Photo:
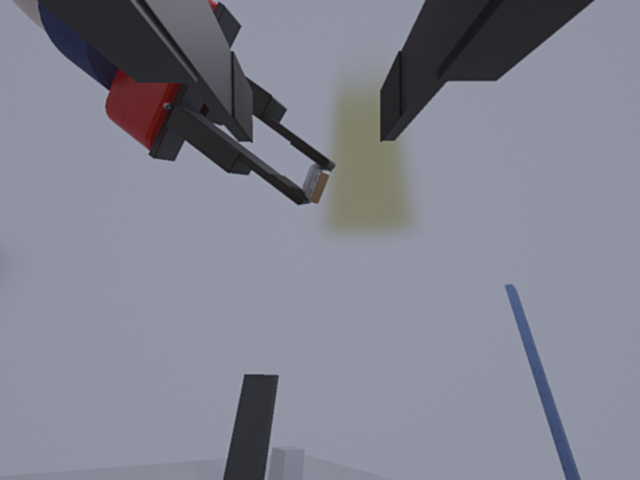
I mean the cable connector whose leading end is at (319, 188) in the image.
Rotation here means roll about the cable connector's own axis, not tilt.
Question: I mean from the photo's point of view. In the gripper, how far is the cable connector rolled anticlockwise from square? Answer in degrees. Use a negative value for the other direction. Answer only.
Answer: 12.9
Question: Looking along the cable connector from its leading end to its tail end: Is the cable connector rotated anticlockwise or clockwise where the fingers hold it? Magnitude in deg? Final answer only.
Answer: 12.9° anticlockwise
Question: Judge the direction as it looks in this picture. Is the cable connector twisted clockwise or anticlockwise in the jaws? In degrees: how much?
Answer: 12.9° anticlockwise
